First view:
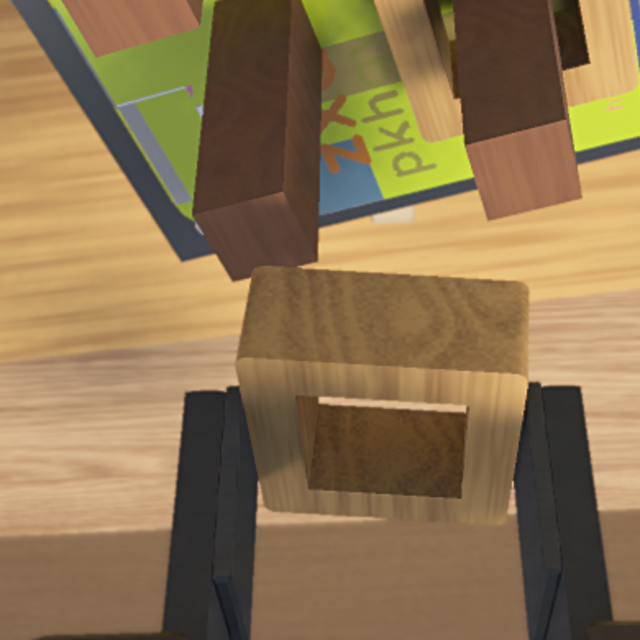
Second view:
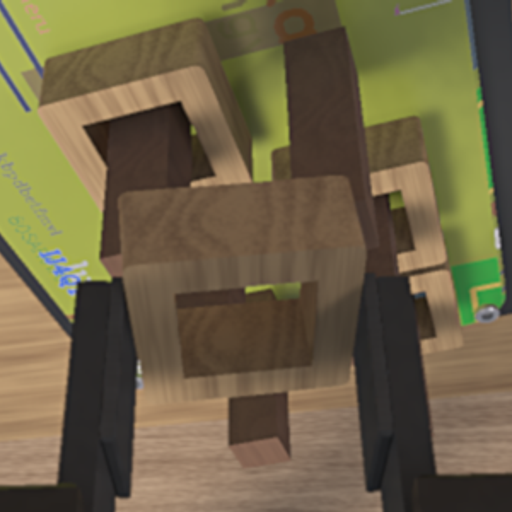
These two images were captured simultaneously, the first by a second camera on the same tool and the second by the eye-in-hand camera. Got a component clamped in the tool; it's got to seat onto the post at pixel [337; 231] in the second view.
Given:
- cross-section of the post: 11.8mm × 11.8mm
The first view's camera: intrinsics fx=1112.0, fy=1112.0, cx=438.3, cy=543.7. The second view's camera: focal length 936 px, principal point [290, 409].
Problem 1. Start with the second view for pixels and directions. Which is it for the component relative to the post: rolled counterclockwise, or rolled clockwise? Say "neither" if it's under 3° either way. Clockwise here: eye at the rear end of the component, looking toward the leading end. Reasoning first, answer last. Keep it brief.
Across its leading end, its midline runs from [130, 271] to [341, 252]
Matched to the post, that would run from [139, 291] to [339, 231]
So it's rolled about 17° clockwise
Answer: Clockwise

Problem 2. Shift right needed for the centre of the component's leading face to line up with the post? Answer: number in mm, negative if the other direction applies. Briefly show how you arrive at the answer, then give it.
Leading end at [237, 261], post at [337, 231]
Gap along the axis ≈ 13.0 mm
Pushed straight on, it lands at [236, 197]
Its miss has a component of 98.9 px left
Scale that way ≈ 6.22 px/mm
Offset = 98.9 / 6.22 = 15.9 mm
Answer: 15.9

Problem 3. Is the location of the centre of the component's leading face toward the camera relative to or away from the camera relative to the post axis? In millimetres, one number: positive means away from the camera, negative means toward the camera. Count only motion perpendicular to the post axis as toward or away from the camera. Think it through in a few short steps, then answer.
The second view: leading end at [237, 261], post at [337, 231]
The first view: leading end at [392, 361], post at [256, 239]
Let g be the gap along the axis, d the offset away from the second view's camera, and s the offset to the right in the second view
s ≈ -15.9 mm
In the second view it looks 2.8 mm out along the axis: 0.74 g + 0.67 d + 0.05 s = 2.8
In the first view it looks 12.9 mm out along the axis: 0.69 g - 0.71 d + 0.16 s = 12.9
Solving: g = 13.1 mm, d = -9.1 mm
Answer: -9.1

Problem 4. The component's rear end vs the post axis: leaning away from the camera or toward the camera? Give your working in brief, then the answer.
If it were straight, the component would be seen about 49° from end-on
It's seen about 48° from end-on
Its rear end leans 49 - 48 = 1° toward the camera, so its leading end points away from the camera
Answer: Toward

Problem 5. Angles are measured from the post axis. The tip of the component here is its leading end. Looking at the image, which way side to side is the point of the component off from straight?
Left

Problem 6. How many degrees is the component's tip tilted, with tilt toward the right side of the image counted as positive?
-6°
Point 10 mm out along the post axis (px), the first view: [253, 298]
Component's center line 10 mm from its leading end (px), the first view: [385, 426]
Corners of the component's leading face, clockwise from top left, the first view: [250, 262], [531, 279], [508, 441], [278, 427]
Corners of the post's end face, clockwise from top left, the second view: [293, 215], [365, 199], [379, 247], [311, 261]
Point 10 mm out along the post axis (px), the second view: [341, 279]
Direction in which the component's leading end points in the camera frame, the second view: [-0.14, -0.83, 0.54]
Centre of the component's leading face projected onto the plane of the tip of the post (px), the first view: [390, 284]

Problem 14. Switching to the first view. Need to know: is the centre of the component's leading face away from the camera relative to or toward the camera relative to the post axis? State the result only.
Away

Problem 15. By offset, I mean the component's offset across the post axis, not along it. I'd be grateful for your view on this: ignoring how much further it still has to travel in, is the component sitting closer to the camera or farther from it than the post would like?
farther

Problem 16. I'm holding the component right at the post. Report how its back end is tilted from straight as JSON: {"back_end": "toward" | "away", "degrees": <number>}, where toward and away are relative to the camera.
{"back_end": "away", "degrees": 2}

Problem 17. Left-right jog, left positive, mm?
17.0 mm

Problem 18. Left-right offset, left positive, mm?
-17.0 mm
